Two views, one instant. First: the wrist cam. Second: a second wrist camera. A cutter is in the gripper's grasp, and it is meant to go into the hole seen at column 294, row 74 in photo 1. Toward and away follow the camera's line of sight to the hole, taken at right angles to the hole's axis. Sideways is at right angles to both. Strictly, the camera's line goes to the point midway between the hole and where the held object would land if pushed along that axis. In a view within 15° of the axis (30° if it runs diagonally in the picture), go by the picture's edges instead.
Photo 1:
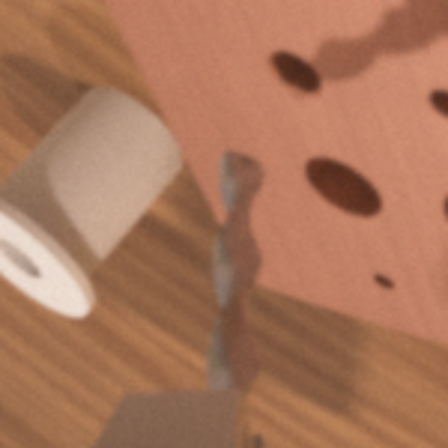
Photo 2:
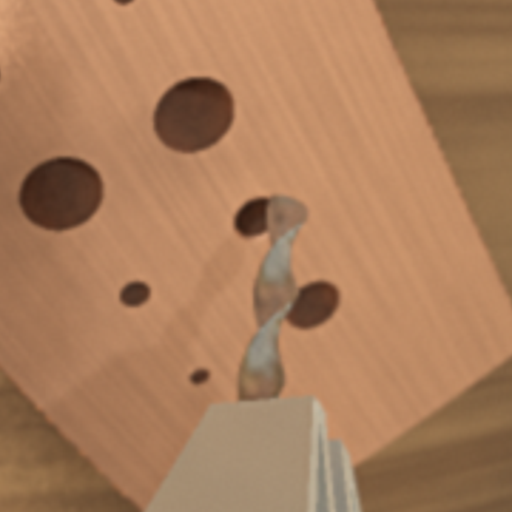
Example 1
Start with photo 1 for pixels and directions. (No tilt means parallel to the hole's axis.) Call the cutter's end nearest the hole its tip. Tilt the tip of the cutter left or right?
Right

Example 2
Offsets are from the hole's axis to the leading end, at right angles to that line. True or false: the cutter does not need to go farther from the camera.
True

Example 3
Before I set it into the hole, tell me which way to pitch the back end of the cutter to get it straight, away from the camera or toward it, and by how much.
Away from the camera by 23.0°
